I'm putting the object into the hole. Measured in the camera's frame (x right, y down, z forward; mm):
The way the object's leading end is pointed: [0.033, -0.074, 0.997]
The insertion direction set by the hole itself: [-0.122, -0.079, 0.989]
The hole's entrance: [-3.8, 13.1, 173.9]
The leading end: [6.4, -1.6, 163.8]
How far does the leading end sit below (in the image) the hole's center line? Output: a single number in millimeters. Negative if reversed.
-15
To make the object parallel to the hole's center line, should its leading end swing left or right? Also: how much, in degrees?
9 deg left
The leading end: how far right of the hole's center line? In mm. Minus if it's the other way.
+9
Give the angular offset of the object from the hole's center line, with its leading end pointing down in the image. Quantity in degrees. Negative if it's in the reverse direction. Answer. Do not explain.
0
